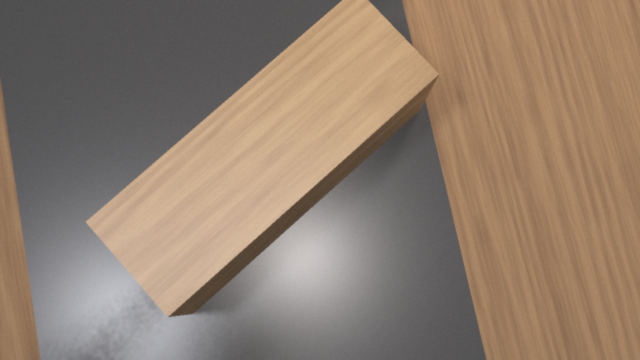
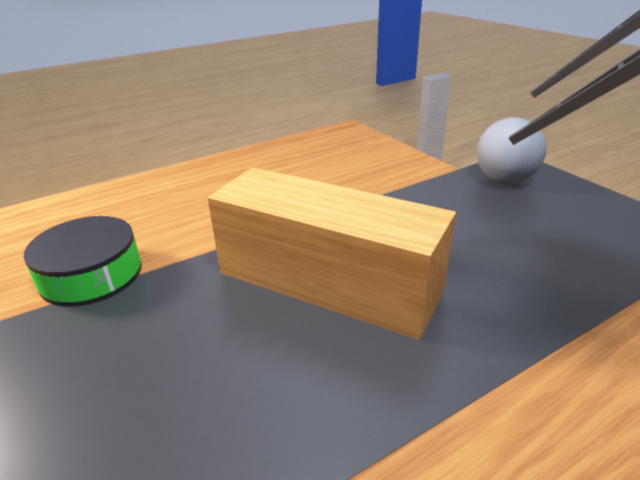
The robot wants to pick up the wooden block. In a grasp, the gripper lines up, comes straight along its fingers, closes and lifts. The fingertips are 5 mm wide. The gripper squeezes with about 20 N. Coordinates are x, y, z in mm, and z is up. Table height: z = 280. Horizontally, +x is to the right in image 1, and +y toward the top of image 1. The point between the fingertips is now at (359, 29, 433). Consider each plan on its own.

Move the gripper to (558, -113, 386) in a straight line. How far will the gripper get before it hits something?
All the way

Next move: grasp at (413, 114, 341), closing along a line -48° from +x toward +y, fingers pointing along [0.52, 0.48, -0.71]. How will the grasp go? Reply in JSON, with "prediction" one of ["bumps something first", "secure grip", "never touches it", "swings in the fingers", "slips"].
{"prediction": "secure grip"}

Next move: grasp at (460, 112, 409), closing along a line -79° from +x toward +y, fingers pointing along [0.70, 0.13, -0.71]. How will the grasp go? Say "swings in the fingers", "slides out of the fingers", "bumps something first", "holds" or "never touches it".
never touches it

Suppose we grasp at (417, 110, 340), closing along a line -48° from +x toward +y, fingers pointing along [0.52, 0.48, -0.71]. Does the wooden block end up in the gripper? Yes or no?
Yes
